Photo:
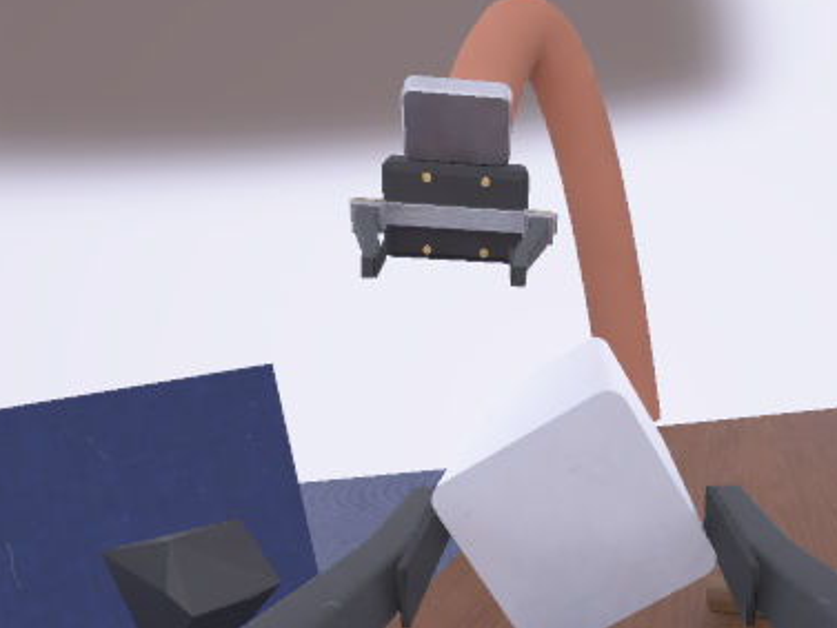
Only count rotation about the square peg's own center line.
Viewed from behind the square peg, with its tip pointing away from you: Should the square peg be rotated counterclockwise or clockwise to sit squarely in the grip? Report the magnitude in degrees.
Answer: clockwise, 30°
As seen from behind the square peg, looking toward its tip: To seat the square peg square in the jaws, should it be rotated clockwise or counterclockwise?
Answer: clockwise
